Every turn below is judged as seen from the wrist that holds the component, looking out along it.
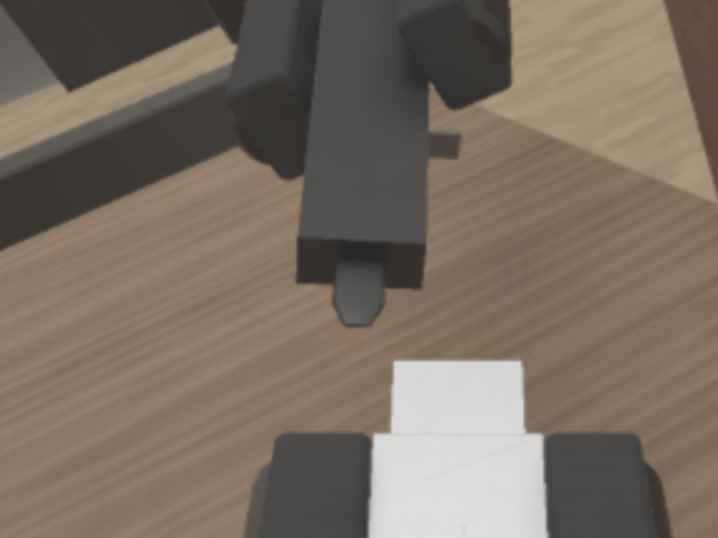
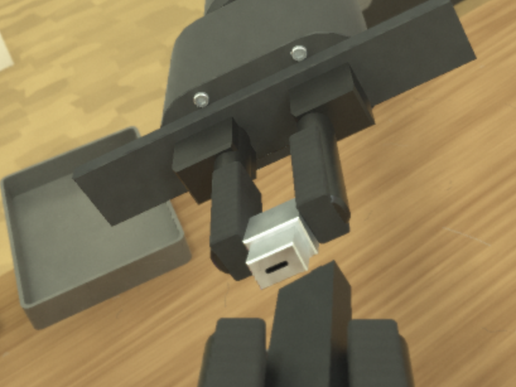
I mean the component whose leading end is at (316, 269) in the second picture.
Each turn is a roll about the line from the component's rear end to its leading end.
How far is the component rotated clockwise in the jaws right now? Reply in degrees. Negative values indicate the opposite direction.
-32

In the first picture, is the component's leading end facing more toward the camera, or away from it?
Toward

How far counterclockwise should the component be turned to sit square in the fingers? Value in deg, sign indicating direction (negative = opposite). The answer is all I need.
-32
